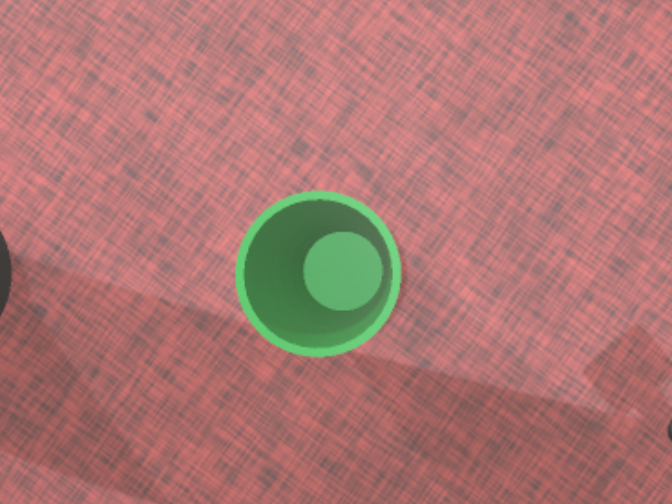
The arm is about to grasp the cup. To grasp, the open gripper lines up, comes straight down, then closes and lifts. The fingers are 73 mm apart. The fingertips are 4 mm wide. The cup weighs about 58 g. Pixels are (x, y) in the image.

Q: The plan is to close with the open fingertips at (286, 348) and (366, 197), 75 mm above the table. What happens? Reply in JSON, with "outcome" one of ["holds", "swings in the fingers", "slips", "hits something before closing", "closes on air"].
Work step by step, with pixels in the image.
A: Way in: clear.
The fingers overlap it by 22 mm from their tips.
Width at the pads: 66 mm
Once gripped, the pads press on it about 5° from head-on.
Weight: about 58 g
Center of mass: (332, 272), 1 mm horizontally from the middle of where it's gripped
The pads can hold that.
Answer: {"outcome": "holds"}
